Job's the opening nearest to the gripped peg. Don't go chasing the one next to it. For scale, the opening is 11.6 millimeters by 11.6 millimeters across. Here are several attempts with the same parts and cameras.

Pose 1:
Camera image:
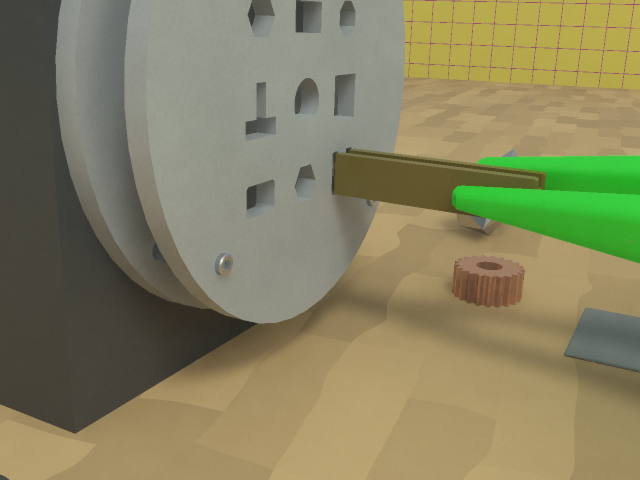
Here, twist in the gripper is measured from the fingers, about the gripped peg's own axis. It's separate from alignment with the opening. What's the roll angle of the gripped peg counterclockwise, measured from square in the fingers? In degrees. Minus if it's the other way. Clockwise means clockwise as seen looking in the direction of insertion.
-14
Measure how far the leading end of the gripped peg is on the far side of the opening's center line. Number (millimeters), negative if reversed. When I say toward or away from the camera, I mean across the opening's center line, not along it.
0.0
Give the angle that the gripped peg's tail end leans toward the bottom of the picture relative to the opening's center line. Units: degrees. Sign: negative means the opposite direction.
0
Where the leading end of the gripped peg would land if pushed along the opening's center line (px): (342, 170)
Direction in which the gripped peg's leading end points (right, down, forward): [-0.87, -0.17, 0.46]

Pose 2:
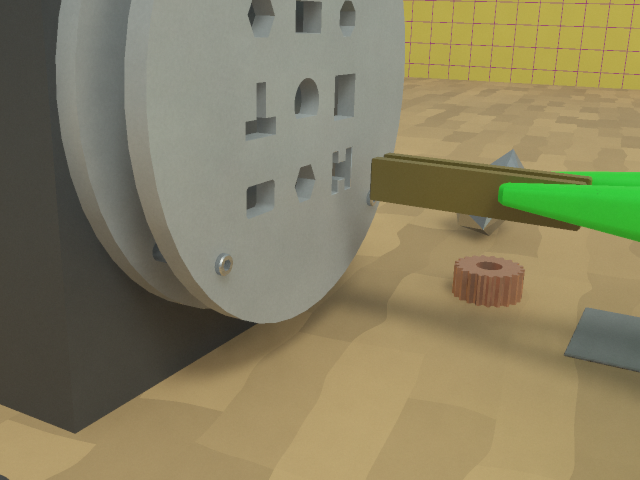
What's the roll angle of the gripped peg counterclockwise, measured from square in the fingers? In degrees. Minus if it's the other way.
0
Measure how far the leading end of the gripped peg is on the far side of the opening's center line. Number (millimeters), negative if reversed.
0.0
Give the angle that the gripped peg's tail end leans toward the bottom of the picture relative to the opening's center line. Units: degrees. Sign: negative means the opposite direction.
0
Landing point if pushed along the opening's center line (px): (342, 170)
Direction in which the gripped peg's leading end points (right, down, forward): [-0.88, -0.16, 0.45]
